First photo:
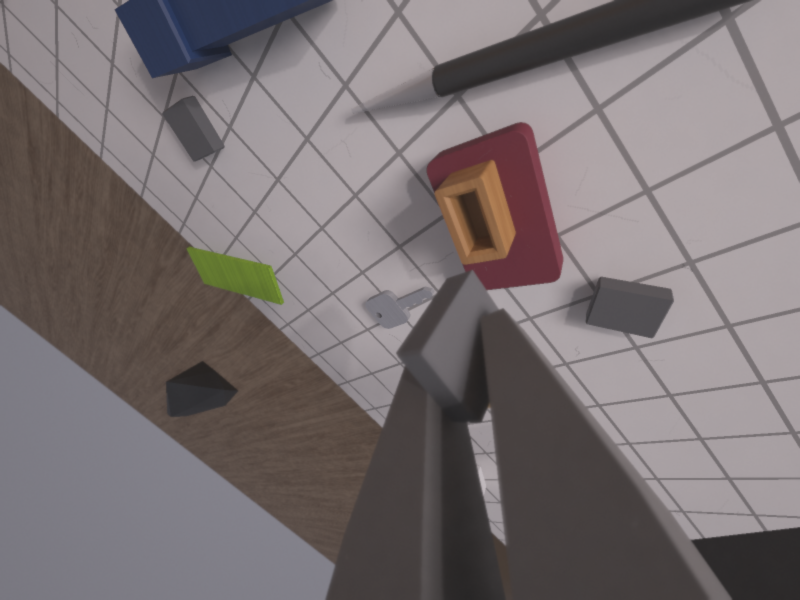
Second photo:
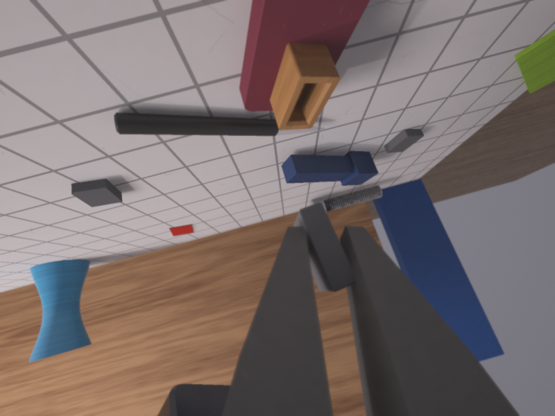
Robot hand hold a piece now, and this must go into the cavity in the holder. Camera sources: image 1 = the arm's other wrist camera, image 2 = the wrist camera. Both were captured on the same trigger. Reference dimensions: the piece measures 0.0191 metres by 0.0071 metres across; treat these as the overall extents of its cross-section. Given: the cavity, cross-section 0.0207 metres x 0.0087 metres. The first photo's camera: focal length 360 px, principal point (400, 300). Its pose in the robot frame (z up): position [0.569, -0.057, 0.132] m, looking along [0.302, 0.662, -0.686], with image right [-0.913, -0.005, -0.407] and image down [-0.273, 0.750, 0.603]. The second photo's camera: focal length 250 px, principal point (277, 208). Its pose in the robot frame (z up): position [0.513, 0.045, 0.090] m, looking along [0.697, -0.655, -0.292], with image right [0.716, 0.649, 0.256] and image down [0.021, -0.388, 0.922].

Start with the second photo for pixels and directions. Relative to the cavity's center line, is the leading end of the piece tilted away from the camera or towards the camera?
Towards
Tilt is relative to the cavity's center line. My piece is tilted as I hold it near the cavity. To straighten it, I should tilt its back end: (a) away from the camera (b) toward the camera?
b
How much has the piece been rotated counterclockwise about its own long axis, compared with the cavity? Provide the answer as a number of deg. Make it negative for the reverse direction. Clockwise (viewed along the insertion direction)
+13.2
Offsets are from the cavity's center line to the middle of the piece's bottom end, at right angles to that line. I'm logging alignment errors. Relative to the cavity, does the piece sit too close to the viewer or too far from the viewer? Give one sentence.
It sits too close to the viewer.
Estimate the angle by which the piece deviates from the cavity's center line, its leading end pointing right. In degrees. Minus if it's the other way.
-5.8
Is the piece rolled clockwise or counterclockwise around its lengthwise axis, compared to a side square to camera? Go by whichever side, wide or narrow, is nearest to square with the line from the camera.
Clockwise
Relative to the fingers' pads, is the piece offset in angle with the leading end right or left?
Left
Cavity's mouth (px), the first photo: (471, 225)
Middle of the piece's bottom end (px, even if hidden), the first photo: (483, 305)
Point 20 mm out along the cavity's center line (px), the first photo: (452, 256)
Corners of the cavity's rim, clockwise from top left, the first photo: (448, 199), (473, 192), (492, 249), (468, 254)
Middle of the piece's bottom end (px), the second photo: (305, 214)
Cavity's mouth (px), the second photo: (306, 106)
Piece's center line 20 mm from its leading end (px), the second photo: (330, 274)
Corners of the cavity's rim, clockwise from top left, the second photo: (306, 85), (327, 85), (307, 123), (289, 124)
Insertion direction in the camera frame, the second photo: [-0.26, -0.92, 0.29]
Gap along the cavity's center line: 44 mm
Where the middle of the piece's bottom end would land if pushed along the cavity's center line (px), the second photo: (271, 105)
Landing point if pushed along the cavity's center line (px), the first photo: (518, 217)
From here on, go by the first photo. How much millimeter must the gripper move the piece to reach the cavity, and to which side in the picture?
12 mm to the left
